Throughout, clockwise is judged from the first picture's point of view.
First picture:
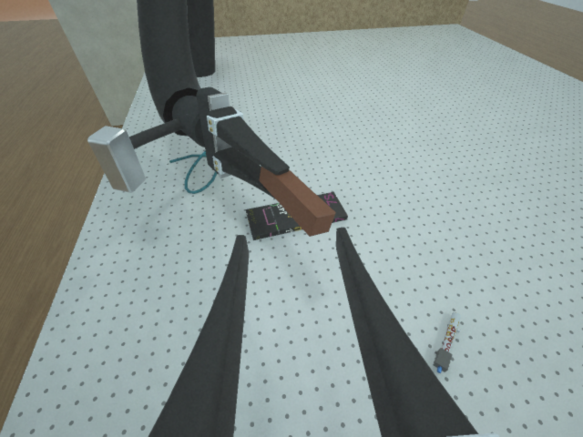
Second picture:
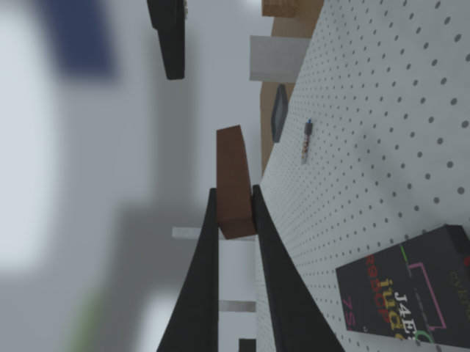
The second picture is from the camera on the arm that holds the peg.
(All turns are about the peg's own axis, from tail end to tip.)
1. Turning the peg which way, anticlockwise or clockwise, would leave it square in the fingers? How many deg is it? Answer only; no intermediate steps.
anticlockwise, 10°

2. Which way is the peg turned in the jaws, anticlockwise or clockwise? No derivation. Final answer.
clockwise
